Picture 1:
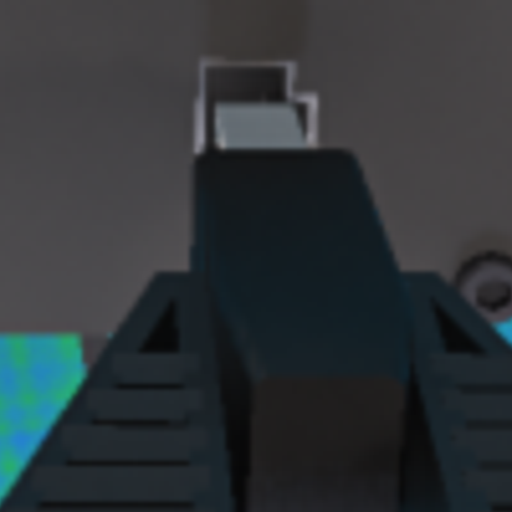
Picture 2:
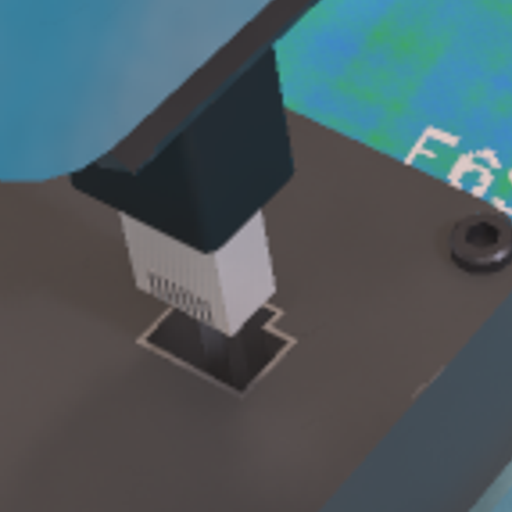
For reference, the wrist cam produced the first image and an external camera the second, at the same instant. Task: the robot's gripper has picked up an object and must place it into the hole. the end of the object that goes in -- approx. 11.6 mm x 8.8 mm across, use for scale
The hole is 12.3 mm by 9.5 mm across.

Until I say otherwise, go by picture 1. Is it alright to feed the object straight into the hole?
Yes. It's lined up and straight, so slide it straight in.
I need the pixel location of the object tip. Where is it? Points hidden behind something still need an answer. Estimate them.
[252, 166]
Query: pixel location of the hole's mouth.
[244, 129]
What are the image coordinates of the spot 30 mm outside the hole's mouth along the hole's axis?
[284, 294]
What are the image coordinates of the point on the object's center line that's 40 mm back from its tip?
[315, 430]
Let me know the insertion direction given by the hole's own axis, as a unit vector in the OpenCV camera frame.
[-0.01, -0.25, 0.97]
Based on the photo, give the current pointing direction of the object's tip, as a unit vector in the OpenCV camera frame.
[-0.01, -0.25, 0.97]
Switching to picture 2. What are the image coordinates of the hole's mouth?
[216, 341]
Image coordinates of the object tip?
[206, 290]
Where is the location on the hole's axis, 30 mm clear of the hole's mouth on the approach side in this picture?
[170, 120]
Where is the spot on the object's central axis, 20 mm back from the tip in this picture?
[175, 141]
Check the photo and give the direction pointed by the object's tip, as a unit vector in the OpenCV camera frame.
[0.07, 0.76, 0.64]
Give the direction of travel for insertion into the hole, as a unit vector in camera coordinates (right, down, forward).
[0.07, 0.76, 0.64]
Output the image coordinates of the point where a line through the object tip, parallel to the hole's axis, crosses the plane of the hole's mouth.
[217, 342]
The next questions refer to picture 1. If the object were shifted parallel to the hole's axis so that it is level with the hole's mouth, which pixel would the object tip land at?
[243, 131]
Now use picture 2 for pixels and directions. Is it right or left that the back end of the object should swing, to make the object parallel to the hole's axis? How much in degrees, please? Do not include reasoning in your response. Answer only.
0°
